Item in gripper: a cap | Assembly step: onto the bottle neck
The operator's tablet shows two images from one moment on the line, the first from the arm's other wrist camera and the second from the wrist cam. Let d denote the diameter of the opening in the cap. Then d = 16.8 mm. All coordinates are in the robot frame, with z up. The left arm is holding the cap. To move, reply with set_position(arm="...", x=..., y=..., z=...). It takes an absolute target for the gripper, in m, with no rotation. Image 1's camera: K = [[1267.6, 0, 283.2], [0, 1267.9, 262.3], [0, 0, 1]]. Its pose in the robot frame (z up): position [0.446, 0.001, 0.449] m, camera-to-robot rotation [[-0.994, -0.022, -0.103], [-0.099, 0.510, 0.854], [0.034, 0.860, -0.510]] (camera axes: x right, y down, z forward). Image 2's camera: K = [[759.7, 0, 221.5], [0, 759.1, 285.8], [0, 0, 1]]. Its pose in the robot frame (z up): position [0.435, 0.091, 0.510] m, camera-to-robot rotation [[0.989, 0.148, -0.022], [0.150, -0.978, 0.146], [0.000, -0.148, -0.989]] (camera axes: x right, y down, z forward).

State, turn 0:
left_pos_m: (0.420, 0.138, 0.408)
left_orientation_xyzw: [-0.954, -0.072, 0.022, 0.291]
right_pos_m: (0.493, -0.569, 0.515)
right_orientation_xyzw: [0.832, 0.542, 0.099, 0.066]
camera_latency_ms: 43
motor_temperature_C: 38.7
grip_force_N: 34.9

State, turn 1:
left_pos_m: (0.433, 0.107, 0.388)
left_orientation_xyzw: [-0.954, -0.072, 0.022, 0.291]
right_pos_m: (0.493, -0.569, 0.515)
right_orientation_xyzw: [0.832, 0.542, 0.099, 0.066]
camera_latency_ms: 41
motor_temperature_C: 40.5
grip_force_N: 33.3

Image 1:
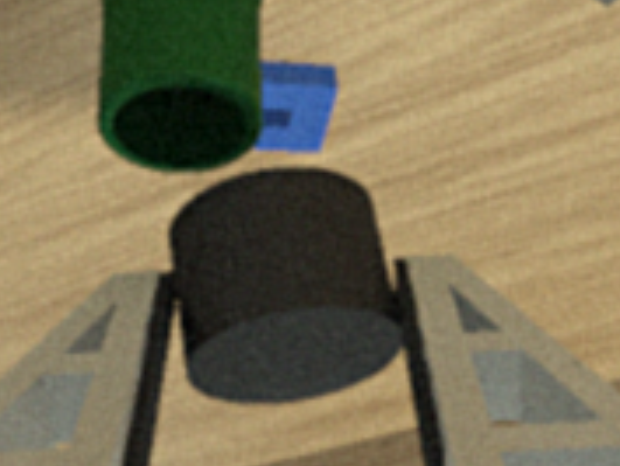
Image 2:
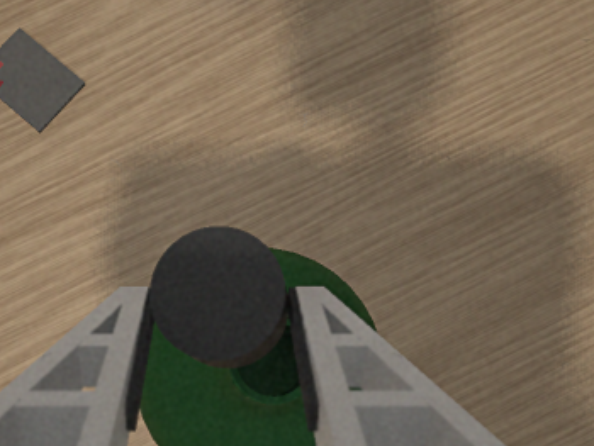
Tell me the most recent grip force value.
33.3 N
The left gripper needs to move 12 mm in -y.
set_position(arm="left", x=0.433, y=0.095, z=0.388)
